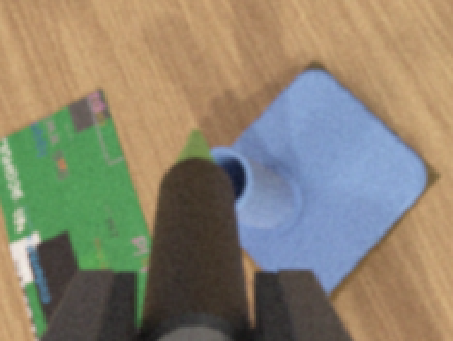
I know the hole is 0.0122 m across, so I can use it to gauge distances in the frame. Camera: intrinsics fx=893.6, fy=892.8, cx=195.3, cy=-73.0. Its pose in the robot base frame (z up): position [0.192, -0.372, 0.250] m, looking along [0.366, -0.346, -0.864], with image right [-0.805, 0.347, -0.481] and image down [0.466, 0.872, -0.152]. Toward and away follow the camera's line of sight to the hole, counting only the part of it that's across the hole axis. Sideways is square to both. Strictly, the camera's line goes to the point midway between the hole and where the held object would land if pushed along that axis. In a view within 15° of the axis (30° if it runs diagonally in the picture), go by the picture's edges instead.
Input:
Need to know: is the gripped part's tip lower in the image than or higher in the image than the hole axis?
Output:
higher
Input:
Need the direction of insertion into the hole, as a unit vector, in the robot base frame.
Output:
[0.26, 0.12, -0.96]
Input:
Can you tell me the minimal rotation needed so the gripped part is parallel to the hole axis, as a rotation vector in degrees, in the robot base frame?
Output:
[26, 8, 8]
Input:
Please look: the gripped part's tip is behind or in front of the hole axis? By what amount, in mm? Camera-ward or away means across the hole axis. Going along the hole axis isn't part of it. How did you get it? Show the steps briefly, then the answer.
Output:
Tip at [195, 134], hole at [221, 179]
Gap along the axis ≈ 2.9 mm
Pushed straight in, it lands at [199, 136]
Its miss has a component of 38.6 px away from the viewer
Scale that way ≈ 4.17 px/mm
Offset = 38.6 / 4.17 = 9.3 mm
=> 9.3 mm behind
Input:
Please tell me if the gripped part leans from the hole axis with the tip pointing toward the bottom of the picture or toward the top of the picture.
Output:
up
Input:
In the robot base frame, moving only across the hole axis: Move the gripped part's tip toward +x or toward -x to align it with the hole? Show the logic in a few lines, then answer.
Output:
Move toward the bottom of the picture ≈ 6.5 mm, along [0.69, 0.68, 0.27]
Move away from the viewer ≈ -9.3 mm, along [0.68, -0.73, 0.09]
x: 6.5 × 0.69 + -9.3 × 0.68 = -1.8 mm
=> -x
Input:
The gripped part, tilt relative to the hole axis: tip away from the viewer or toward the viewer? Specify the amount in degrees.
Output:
26 deg away
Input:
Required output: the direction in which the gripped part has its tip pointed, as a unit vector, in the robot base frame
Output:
[0.37, -0.35, -0.86]
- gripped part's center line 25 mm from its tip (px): [195, 162]
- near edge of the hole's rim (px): [244, 191]
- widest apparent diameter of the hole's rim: 56 px
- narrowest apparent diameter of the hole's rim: 51 px
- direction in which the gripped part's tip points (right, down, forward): [0.00, 0.00, 1.00]
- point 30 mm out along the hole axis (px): [180, 161]
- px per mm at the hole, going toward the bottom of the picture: 4.5
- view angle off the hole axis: 17 deg
